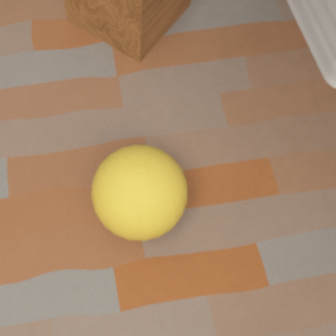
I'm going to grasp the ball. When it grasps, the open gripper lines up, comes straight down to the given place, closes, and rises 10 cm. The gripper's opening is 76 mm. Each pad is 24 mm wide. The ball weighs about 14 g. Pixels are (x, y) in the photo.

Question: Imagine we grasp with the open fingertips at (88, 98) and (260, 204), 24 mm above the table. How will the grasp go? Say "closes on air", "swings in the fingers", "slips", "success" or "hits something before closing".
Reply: slips
